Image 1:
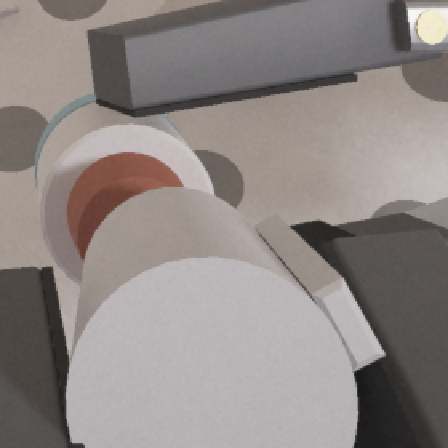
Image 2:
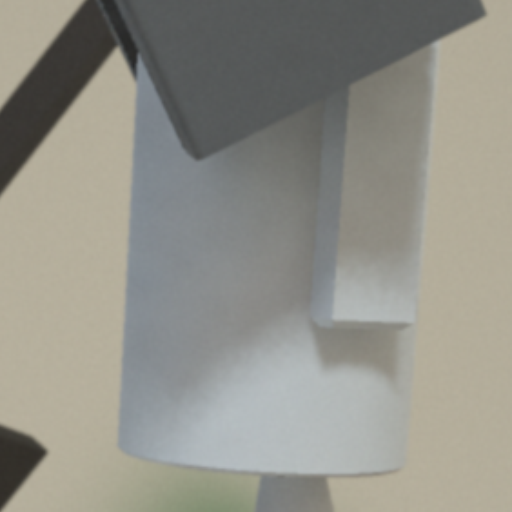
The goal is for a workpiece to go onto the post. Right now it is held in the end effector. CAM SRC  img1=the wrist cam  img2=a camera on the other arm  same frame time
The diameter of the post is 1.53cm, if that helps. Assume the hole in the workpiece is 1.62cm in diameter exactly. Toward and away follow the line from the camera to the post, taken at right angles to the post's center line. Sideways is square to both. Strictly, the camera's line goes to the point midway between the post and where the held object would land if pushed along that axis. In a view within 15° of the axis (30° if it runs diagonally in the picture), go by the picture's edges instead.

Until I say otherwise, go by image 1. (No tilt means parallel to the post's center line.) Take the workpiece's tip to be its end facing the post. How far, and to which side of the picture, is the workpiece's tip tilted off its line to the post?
1.7° to the right
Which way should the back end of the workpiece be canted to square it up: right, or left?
It should be canted right.
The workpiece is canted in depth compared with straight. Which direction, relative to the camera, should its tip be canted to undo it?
Toward the camera
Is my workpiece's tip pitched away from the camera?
Yes.
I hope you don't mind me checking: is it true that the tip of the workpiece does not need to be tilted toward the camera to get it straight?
No
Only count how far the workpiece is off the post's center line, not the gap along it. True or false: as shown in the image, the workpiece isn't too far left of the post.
True
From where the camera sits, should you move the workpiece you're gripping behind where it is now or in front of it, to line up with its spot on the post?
In front
